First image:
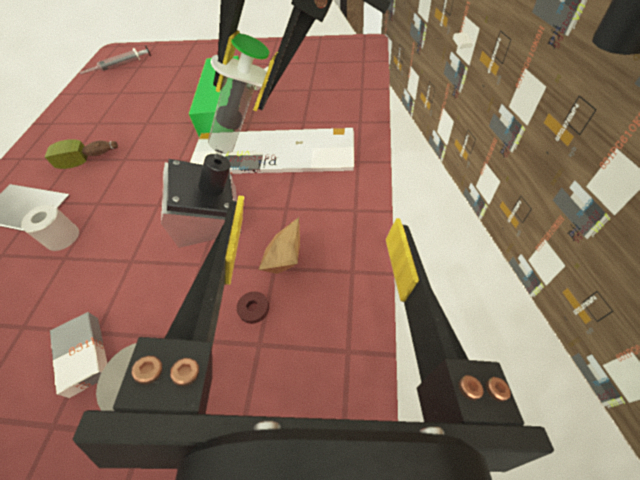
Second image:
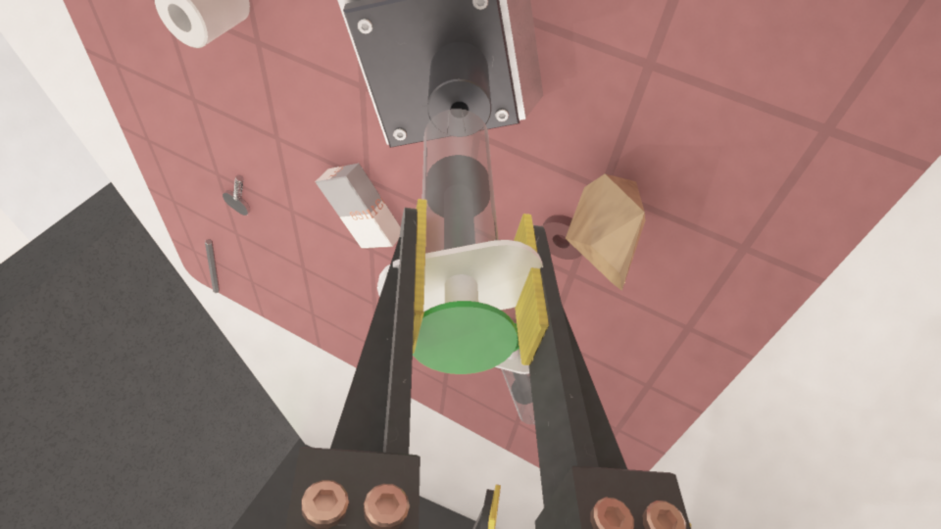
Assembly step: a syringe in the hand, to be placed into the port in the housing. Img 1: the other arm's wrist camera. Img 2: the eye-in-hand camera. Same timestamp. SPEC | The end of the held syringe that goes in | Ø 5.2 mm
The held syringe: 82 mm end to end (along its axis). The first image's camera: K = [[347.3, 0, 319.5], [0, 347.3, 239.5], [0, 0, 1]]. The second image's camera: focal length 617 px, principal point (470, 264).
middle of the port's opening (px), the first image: (218, 161)
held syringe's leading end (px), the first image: (217, 156)
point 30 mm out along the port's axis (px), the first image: (227, 126)
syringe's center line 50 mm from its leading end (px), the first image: (235, 95)
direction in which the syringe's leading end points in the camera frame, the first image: [-0.43, 0.58, 0.69]
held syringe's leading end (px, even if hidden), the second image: (455, 115)
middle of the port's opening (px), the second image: (459, 109)
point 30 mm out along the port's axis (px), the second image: (459, 167)
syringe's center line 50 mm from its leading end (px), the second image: (459, 231)
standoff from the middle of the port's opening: 3.7 mm
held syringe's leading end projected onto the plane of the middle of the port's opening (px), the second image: (455, 108)
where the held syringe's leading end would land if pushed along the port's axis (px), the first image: (216, 161)

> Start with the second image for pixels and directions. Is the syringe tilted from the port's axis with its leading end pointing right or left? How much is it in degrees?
left, 1°

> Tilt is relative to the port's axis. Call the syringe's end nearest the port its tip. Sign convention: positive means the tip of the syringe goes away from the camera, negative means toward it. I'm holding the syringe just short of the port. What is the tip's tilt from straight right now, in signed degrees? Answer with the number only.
-2

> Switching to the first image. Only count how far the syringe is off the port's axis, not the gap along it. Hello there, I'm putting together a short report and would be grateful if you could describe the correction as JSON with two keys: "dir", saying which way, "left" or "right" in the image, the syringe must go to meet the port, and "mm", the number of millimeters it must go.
{"dir": "right", "mm": 1.1}

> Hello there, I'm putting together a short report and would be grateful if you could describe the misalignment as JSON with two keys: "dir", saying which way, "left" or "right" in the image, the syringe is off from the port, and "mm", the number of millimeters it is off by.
{"dir": "left", "mm": 1.1}
